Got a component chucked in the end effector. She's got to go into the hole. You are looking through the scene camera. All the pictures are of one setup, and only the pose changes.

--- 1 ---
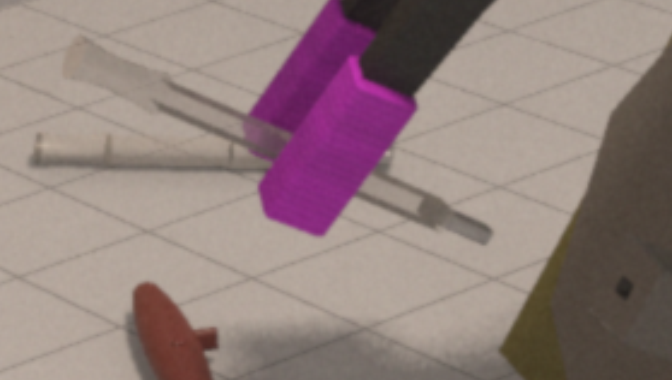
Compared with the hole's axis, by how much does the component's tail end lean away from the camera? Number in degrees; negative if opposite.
2

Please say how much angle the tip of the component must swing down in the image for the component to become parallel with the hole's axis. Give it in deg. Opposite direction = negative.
-2
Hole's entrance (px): [624, 287]
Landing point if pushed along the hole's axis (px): [628, 291]
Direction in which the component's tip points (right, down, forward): [0.90, 0.37, 0.24]

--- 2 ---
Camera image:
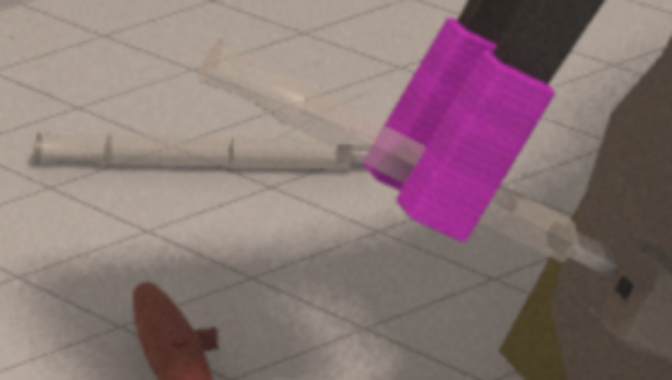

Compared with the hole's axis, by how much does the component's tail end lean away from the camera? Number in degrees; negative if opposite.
6

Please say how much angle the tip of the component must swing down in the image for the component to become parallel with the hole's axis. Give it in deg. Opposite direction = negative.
-5
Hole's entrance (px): [624, 287]
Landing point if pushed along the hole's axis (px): [628, 270]
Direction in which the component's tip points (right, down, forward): [0.89, 0.43, 0.16]

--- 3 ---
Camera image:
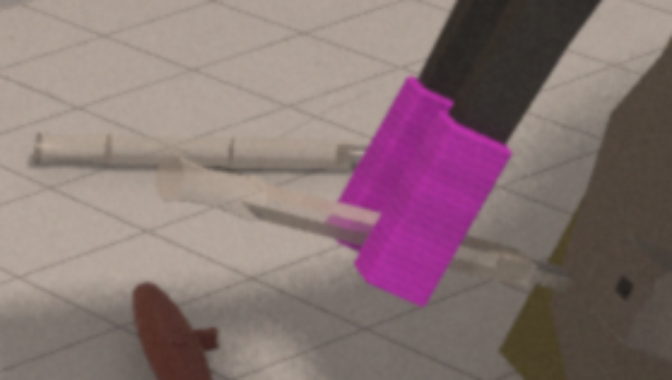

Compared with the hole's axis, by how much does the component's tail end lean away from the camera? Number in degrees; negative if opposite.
-8

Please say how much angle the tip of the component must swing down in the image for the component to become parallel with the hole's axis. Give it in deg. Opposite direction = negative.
6
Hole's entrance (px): [624, 287]
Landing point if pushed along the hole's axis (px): [620, 301]
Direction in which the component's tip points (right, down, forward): [0.89, 0.22, 0.39]

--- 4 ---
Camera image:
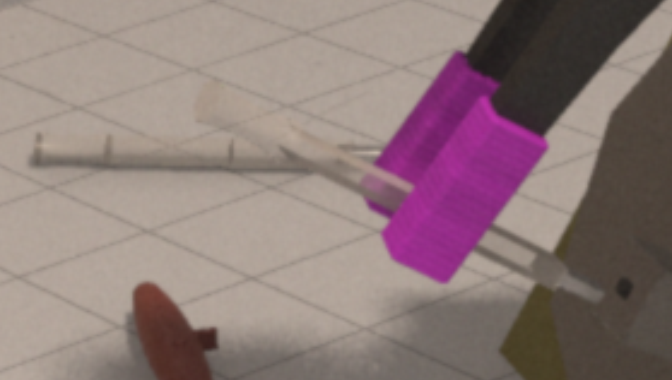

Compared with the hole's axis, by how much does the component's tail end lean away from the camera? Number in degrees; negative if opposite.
0

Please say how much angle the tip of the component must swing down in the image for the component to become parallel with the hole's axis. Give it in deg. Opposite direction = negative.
-4
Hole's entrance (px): [624, 287]
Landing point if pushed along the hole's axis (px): [627, 305]
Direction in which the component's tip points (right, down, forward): [0.87, 0.41, 0.27]
